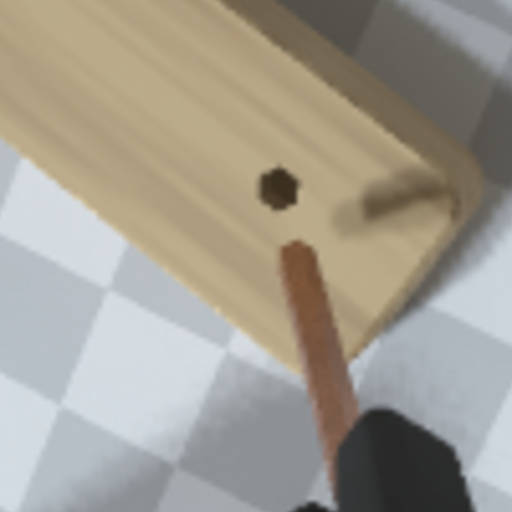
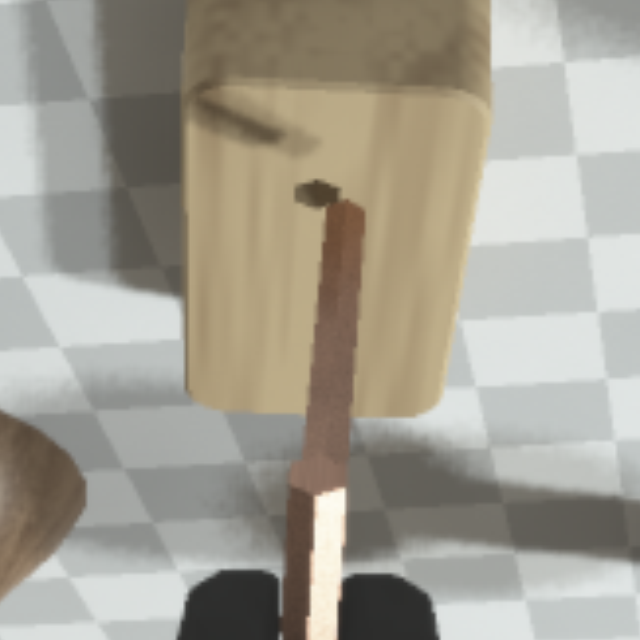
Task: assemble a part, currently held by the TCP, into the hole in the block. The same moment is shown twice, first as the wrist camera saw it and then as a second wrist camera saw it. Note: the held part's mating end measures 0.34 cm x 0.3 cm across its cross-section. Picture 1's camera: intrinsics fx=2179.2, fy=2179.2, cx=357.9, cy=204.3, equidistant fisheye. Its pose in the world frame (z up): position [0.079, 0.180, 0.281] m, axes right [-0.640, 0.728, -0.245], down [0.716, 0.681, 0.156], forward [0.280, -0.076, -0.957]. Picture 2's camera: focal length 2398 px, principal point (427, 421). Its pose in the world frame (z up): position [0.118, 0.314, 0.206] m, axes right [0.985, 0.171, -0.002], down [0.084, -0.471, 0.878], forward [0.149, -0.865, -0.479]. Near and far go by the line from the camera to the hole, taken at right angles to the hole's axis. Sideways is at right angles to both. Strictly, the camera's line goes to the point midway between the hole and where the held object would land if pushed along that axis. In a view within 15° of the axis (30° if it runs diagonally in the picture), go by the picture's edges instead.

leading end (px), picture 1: (296, 257)
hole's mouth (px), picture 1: (278, 189)
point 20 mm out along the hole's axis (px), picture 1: (207, 227)
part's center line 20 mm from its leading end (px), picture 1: (321, 355)
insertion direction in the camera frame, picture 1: [0.25, -0.16, 0.96]
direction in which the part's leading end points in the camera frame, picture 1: [-0.12, -0.35, 0.93]
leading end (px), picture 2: (345, 216)
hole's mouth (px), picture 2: (317, 194)
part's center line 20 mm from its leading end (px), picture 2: (332, 372)
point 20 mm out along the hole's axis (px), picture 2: (310, 418)
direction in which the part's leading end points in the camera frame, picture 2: [0.02, -0.60, 0.80]
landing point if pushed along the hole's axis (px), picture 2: (346, 156)
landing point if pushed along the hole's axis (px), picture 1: (313, 245)
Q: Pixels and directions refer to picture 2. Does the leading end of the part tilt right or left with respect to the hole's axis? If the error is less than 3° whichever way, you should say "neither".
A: neither
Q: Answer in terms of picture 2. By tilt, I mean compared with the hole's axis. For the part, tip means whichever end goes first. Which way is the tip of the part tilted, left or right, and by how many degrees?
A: Right, 2 degrees
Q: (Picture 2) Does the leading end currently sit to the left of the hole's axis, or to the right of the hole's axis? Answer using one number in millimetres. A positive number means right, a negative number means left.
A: 2.2
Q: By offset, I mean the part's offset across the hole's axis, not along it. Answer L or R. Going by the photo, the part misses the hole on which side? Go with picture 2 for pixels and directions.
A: R
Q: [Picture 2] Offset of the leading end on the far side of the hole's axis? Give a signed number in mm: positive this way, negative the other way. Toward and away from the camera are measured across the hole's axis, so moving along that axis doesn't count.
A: -5.3
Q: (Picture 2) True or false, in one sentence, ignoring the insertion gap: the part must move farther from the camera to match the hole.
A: True, it must move farther from the camera.
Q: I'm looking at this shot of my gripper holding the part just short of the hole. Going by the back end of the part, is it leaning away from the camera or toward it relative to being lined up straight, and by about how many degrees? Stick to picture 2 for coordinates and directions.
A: Toward the camera, 24°
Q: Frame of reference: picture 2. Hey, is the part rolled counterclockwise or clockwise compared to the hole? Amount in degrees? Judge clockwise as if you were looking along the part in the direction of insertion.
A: Unclear from this view: probably between 17° clockwise and 14° counterclockwise. A closer look or another angle would help.
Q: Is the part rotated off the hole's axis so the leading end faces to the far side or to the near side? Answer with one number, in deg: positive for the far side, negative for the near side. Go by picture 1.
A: 12
